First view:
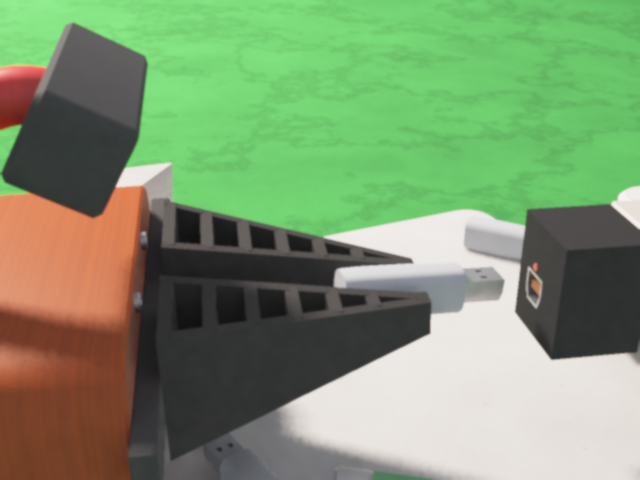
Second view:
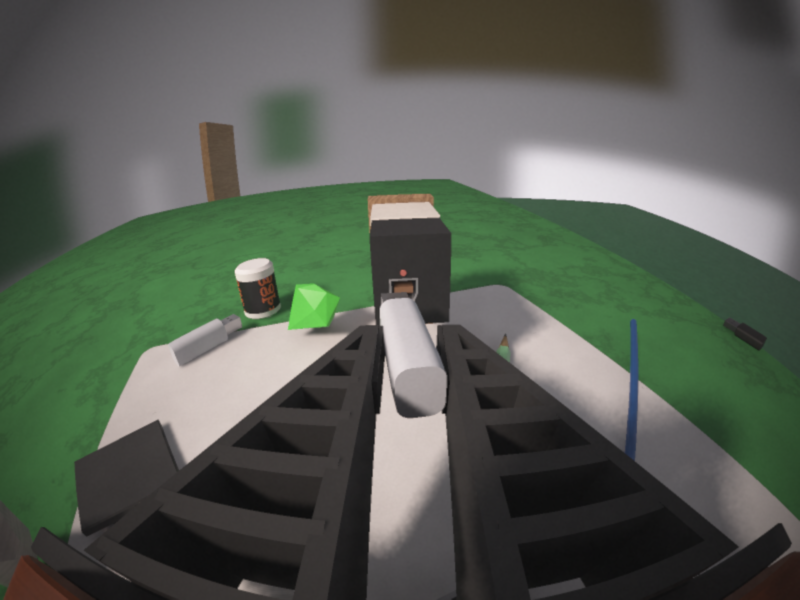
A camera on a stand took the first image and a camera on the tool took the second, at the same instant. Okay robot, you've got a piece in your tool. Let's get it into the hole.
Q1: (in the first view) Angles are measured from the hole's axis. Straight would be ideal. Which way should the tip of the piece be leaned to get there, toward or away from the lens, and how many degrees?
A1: Toward the lens, 6°
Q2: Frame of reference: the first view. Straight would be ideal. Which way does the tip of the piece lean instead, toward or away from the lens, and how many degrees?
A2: Away from the lens, 6°
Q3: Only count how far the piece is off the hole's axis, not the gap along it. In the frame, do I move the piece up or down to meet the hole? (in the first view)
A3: down
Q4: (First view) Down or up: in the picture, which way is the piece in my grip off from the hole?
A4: up
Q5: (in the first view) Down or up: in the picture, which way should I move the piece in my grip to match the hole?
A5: down
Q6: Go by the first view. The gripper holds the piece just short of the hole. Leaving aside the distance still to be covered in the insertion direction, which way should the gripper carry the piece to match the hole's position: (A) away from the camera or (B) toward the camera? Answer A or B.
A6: B
